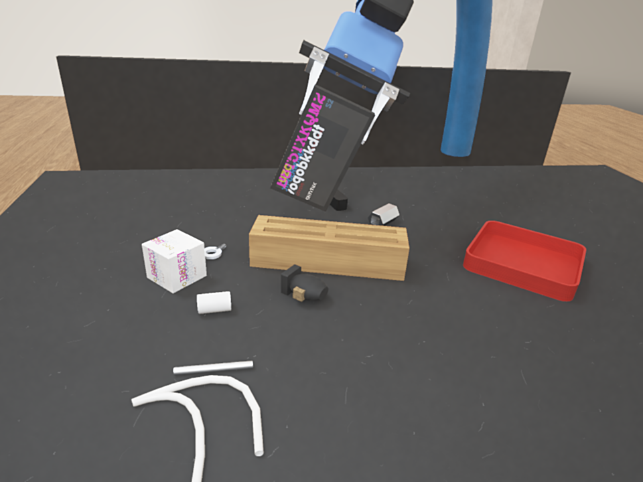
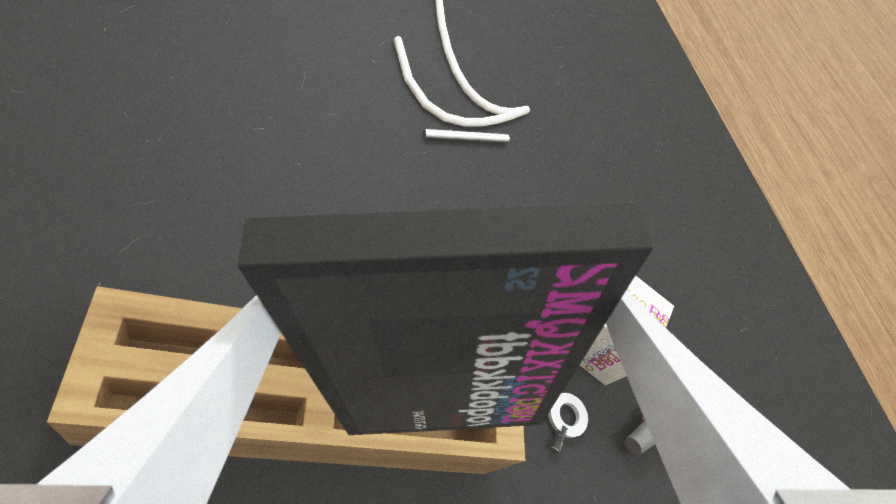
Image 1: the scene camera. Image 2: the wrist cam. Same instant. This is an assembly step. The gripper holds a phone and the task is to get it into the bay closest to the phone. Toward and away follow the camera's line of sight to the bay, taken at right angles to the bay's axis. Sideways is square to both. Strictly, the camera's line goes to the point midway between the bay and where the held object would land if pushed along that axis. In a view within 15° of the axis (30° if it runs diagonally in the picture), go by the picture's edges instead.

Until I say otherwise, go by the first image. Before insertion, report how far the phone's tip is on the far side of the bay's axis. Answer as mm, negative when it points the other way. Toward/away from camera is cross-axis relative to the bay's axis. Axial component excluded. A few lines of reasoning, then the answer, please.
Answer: The first image: tip at x=298, y=198, bay at x=297, y=222
The second image: tip at x=444, y=416, bay at x=419, y=423
Let g be the gap along the axis, d the offset away from the first image's camera, and s the offset to the right in the first image
s ≈ 1.1 mm
In the first image it looks 28.7 mm out along the axis: 0.89 g + 0.45 d = 28.7
In the second image it looks 2.9 mm across the axis (down is positive): 0.89 d - 0.46 s = 2.9
Solving: g = 30.3 mm, d = 3.8 mm
So: +3.8
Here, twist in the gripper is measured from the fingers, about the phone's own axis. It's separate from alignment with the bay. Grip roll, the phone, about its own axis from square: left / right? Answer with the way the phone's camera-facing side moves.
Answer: right
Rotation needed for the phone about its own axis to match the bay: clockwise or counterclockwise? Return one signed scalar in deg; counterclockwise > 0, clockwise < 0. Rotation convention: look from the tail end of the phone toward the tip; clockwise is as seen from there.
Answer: -3
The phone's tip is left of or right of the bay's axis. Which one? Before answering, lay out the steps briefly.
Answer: Tip at x=298, y=198, bay at x=297, y=222
Gap along the axis ≈ 30.2 mm
Pushed straight in, it lands at x=297, y=221
Its miss has a component of 0.9 px right
Scale that way ≈ 0.83 px/mm
Offset = 0.9 / 0.83 = 1.1 mm
So: right
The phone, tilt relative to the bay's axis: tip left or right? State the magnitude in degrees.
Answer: 21° left
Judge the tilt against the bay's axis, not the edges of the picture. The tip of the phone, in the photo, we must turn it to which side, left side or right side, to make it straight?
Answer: right
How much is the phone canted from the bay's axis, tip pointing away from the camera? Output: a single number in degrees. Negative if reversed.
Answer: +4
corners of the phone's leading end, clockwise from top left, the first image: x=271, y=184, x=326, y=208, x=325, y=211, x=270, y=188
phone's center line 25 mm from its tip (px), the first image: x=307, y=180
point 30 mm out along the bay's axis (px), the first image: x=297, y=199
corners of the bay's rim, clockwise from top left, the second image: x=336, y=401, x=495, y=418, x=496, y=443, x=333, y=428
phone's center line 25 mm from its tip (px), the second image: x=445, y=397
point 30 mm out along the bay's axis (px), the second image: x=446, y=406
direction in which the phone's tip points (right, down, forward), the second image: [-0.01, 0.51, 0.86]
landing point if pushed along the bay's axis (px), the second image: x=418, y=432
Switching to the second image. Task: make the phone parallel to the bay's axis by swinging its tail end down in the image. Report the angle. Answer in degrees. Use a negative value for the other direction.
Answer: +13
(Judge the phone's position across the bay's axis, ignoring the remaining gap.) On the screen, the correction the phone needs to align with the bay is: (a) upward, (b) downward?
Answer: (a) upward
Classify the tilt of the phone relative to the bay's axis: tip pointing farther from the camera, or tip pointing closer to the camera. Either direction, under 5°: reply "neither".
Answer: farther
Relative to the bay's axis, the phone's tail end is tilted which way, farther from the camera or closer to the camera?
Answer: closer
